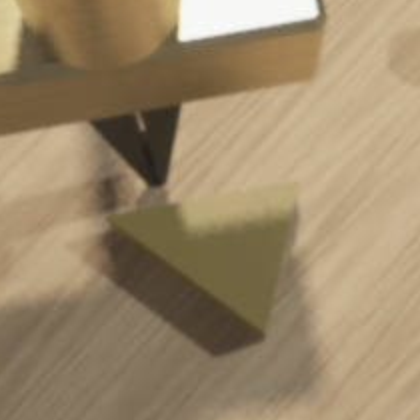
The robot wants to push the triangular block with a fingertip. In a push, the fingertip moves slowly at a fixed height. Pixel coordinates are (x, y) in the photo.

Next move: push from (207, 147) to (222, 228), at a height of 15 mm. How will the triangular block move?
It slides along with almost no turn.

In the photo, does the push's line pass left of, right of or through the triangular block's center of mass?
Through it

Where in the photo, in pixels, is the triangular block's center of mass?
(223, 248)

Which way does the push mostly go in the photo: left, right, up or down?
down
